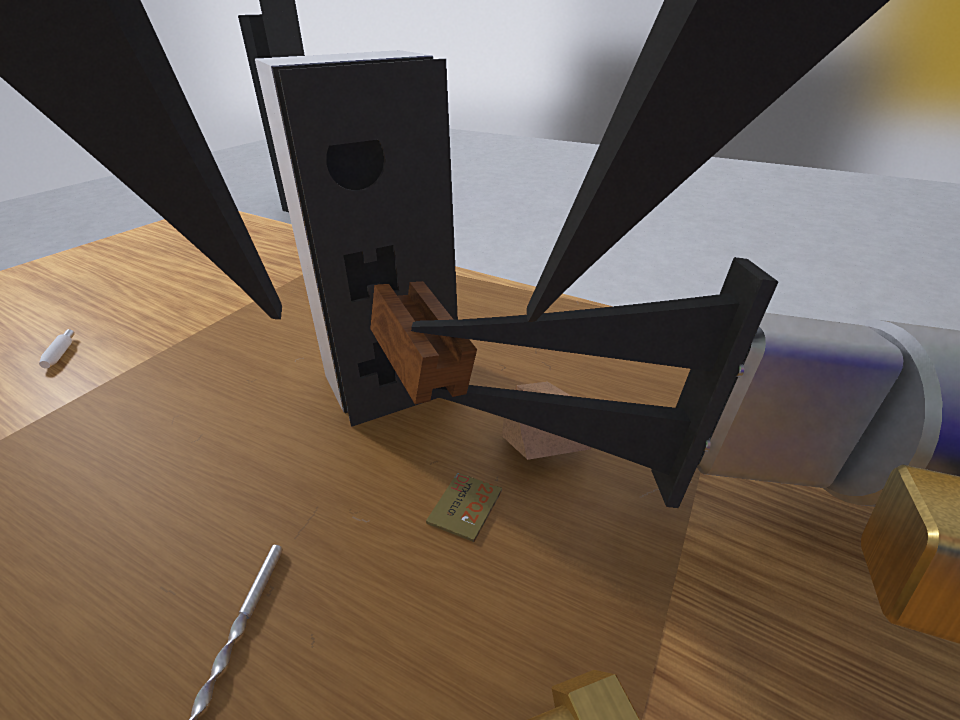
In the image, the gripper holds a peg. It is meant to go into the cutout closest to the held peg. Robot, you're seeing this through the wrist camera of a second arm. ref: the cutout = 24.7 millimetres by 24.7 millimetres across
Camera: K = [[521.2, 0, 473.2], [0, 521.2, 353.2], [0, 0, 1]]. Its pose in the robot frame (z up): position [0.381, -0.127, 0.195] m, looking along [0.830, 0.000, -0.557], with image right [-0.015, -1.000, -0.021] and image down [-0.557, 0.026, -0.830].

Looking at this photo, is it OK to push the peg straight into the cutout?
Not yet. Tilt the peg's back end 7° toward the top of the picture, pivoting on its tip. Roll it 10° counterclockwise, as seen from its back end. Shift the peg 1.1 mm right. Then guide it straight in.

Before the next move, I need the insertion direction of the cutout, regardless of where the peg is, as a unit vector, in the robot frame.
[0.89, 0.45, 0.00]

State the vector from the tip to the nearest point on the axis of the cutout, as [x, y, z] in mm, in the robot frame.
[0.5, -1.0, -0.2]

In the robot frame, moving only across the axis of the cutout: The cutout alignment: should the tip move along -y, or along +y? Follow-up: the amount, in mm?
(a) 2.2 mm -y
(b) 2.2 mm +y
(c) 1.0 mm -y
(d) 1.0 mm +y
c
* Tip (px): [396, 305]
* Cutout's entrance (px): [372, 273]
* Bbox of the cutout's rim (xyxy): [344, 246, 398, 301]
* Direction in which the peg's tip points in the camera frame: [-0.46, -0.59, 0.67]
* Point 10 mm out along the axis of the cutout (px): [379, 281]
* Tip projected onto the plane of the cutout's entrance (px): [370, 274]
